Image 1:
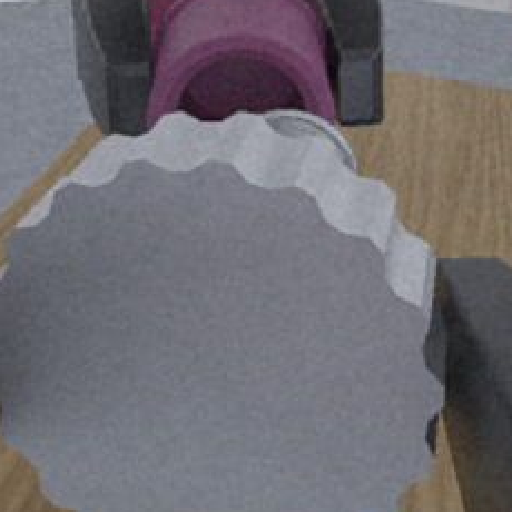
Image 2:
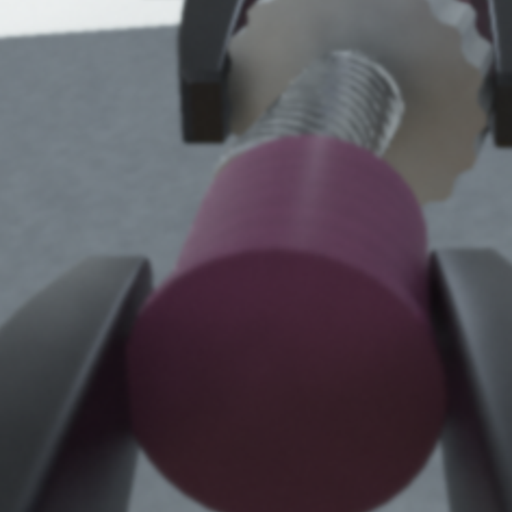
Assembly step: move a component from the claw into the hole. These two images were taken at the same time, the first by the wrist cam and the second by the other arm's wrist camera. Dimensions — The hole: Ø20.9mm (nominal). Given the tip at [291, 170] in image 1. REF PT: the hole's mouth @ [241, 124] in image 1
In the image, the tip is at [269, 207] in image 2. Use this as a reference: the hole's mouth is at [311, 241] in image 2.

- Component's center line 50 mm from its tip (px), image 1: [208, 360]
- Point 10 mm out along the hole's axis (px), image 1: [241, 149]
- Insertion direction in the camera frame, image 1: [0.00, -0.28, 0.96]
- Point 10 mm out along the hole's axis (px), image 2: [318, 205]
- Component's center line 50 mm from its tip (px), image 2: [364, 84]
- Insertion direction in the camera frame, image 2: [-0.06, 0.29, -0.95]
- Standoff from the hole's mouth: 13.6 mm
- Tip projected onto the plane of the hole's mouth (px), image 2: [256, 255]
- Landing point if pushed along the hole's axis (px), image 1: [287, 135]

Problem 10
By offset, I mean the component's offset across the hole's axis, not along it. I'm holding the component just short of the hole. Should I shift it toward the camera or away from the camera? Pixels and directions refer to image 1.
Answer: I should shift it toward the camera.

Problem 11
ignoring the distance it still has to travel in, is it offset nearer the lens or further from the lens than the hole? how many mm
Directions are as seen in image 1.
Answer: further from the lens, 2.4 mm

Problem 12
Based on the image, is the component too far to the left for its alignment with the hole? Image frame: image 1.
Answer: No

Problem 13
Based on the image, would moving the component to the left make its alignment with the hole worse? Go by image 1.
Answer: No

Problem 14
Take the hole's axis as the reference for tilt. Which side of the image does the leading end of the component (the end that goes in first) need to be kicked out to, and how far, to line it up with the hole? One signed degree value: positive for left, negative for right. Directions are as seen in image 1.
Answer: 13°

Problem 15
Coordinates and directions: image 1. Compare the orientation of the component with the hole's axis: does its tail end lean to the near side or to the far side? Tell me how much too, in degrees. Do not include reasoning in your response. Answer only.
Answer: Near side, 1°
